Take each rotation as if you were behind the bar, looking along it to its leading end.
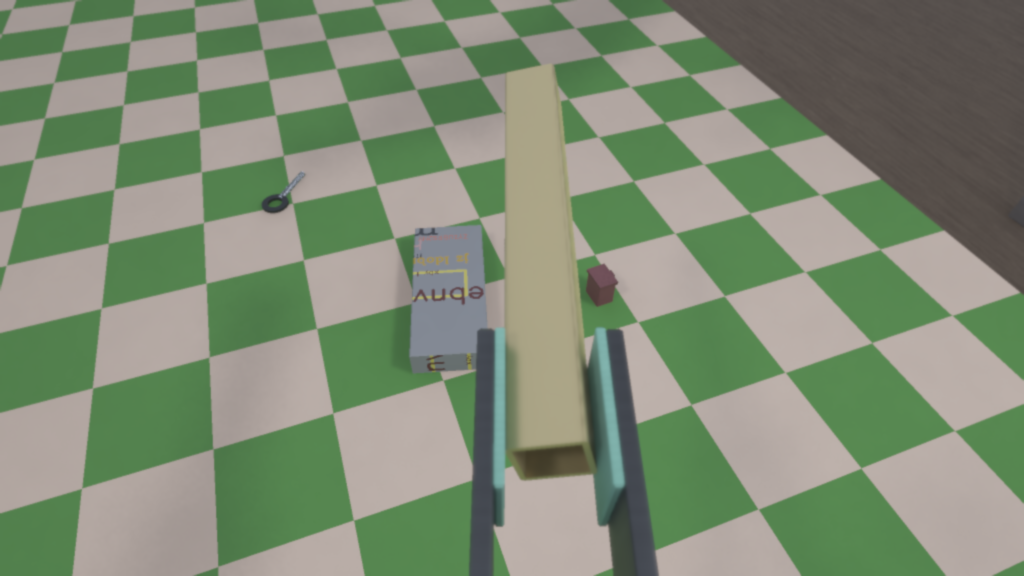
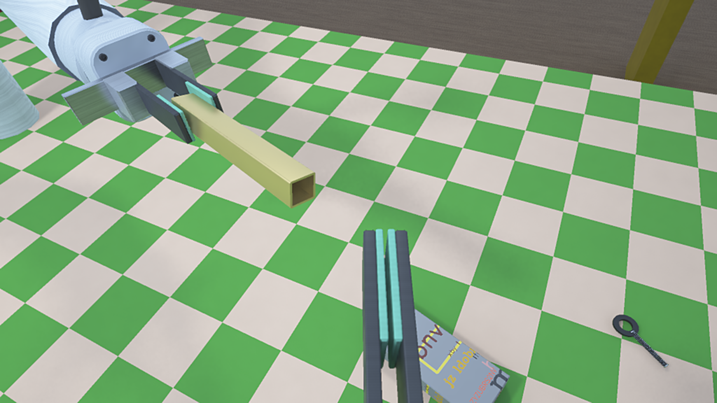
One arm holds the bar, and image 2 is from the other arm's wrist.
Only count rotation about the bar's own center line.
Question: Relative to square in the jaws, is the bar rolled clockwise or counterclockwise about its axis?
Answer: counterclockwise
